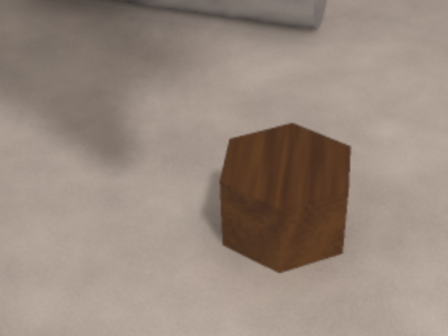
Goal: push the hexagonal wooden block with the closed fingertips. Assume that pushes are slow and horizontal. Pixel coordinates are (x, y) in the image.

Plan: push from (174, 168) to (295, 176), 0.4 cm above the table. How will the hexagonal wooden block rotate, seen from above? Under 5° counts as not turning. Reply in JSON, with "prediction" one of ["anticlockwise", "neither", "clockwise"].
{"prediction": "clockwise"}
